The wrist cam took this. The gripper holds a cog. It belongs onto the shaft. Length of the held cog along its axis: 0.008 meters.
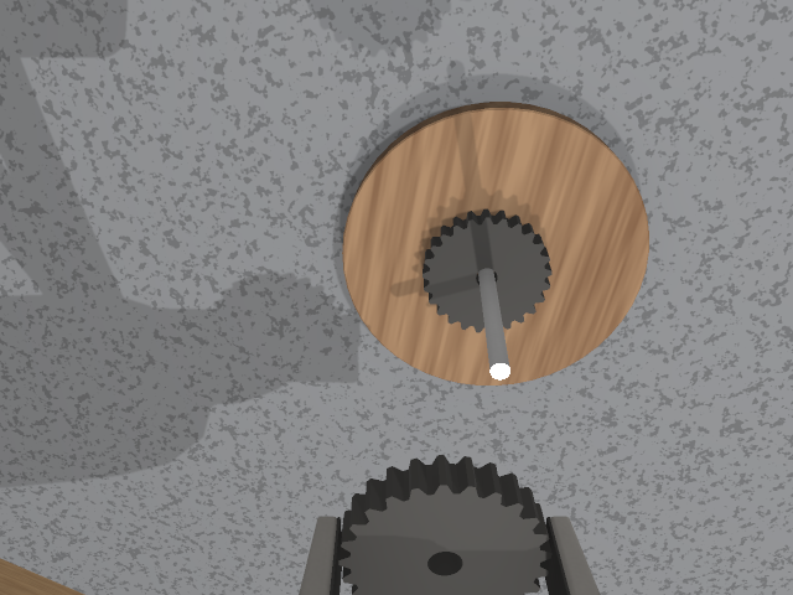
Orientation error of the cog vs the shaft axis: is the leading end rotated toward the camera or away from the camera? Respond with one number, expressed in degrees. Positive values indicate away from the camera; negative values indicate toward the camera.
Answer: -1
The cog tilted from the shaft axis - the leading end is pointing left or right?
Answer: left
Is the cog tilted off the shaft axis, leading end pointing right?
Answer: no
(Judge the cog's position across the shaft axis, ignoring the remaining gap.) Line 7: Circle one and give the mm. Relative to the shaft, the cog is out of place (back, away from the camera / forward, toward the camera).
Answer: Back, away from the camera, 10.9 mm
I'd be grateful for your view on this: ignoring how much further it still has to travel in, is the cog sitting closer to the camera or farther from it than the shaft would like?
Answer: farther
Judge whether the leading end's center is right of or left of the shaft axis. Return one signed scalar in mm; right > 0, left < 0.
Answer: -16.4
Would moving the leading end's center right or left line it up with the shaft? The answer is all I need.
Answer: right
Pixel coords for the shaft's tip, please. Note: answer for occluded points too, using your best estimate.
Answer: [500, 371]
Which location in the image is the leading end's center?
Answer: [442, 531]
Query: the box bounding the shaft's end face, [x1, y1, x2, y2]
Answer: [490, 363, 510, 379]
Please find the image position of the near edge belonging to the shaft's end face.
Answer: [499, 363]
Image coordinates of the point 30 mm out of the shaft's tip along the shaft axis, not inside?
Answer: [511, 447]
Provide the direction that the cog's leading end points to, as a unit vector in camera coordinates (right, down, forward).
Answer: [0.00, -0.48, 0.88]
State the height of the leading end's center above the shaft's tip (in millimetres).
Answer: 43.4 mm
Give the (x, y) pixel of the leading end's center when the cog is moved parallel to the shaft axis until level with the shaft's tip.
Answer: [441, 407]
